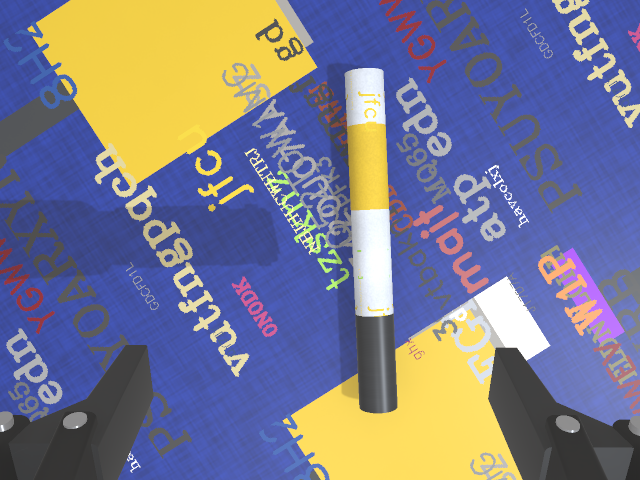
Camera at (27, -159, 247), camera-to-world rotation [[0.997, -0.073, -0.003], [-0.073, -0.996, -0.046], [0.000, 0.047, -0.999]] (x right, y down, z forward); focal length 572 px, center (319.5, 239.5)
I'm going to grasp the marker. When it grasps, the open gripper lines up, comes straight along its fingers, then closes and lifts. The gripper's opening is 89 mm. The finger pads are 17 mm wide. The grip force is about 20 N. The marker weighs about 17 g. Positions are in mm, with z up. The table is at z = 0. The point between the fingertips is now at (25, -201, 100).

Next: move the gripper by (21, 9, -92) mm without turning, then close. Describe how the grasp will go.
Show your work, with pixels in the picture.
Open fingertips: (263, 287) and (475, 288)
Their height above the table: 8 mm
Way in: clear.
The fingers overlap it by 11 mm from their tips.
Width at the pads: 15 mm
Once gripped, the pads press on it head-on.
Weight: about 17 g
Center of mass: (371, 242)
The pads can hold that.
Answer: It's held firmly, and lifts cleanly.

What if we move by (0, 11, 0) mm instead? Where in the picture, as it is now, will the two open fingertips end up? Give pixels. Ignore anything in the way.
(147, 331) and (489, 334)

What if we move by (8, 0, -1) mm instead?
(181, 368) and (521, 371)

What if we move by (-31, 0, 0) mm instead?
(30, 380) and (371, 383)

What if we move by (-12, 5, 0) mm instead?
(104, 355) and (446, 358)

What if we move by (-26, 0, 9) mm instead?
(34, 390) and (397, 392)

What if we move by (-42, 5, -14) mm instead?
(16, 352) and (328, 354)

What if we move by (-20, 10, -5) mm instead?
(78, 334) and (409, 337)

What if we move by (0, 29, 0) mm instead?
(140, 261) and (485, 263)
